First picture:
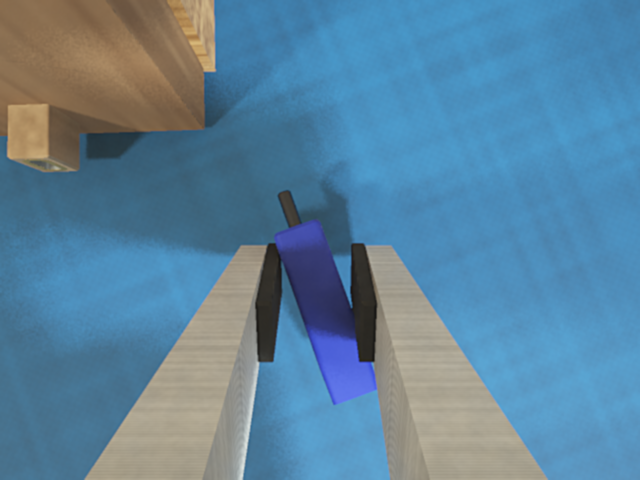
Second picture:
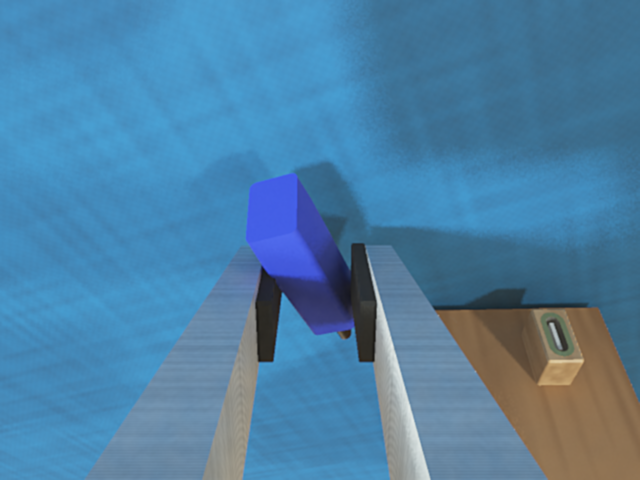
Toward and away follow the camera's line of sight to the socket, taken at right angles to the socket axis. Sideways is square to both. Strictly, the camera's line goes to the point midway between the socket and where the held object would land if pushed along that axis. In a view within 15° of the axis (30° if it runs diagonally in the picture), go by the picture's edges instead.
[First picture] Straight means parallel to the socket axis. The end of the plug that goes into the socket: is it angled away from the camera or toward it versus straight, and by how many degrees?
Away from the camera, 10.0°
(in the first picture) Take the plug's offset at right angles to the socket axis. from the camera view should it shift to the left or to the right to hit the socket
to the left
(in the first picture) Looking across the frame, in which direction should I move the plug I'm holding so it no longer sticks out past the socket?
To the left.
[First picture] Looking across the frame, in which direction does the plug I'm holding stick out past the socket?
To the right.
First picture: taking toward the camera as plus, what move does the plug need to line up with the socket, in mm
-13 mm
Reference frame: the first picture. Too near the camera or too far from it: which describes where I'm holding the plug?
Too near the camera.
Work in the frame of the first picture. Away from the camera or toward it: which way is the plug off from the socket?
toward
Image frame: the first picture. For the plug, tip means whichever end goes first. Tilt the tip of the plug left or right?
Right
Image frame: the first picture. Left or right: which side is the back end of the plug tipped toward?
Right
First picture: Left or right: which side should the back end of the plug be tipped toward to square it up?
Left
